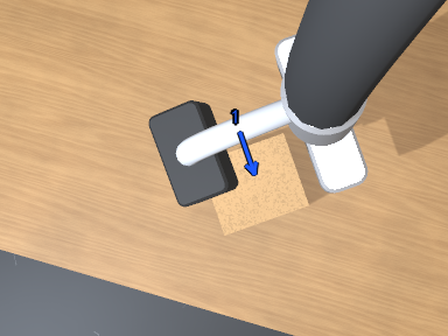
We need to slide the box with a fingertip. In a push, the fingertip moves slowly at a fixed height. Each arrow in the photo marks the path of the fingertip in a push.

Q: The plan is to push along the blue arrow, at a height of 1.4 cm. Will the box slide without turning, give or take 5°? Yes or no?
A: Yes
